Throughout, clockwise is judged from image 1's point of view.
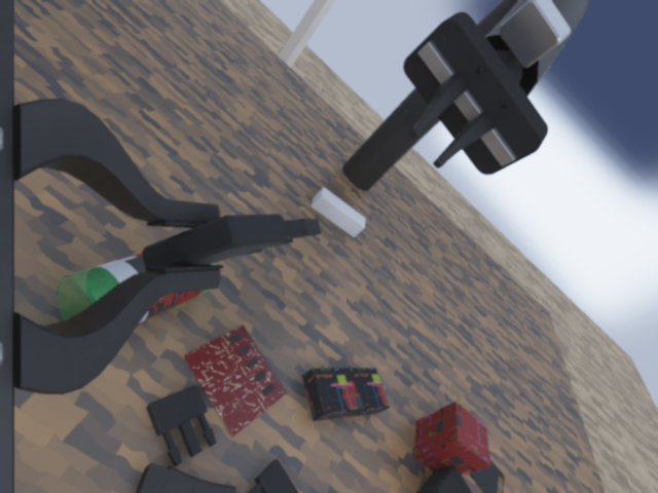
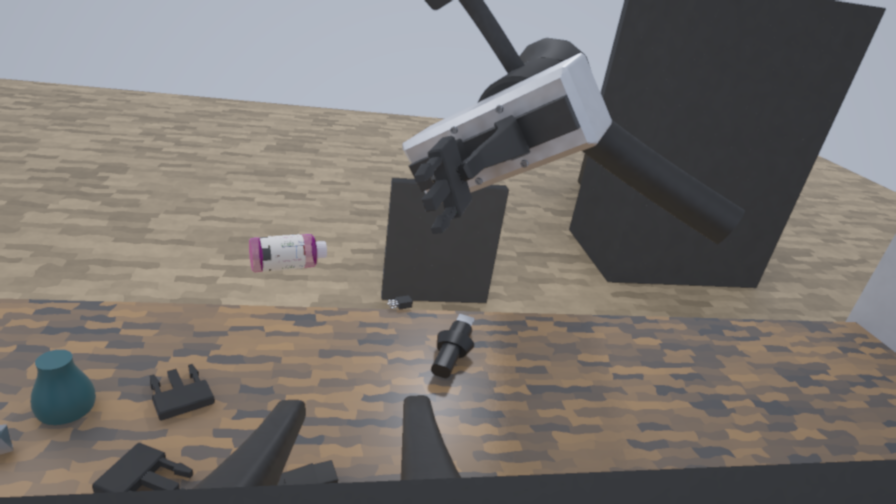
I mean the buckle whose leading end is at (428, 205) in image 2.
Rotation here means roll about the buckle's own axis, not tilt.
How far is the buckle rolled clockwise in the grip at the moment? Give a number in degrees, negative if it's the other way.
-13

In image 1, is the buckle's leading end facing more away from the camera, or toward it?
away
